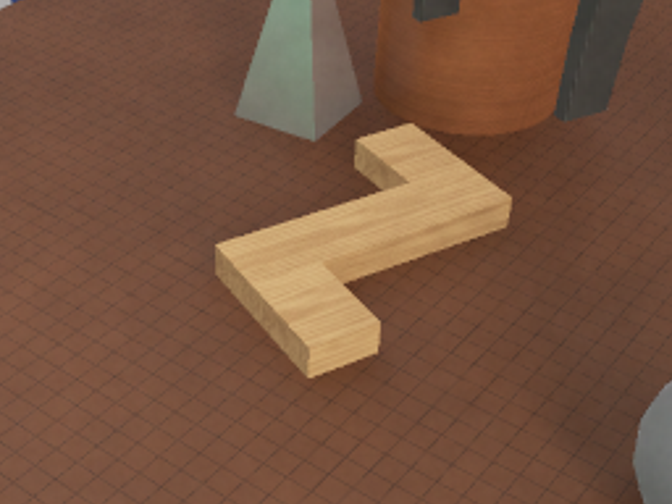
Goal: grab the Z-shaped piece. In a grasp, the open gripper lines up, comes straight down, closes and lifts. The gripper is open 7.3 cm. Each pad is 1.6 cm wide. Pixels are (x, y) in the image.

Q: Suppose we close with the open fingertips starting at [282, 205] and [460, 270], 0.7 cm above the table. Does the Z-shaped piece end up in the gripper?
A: Yes
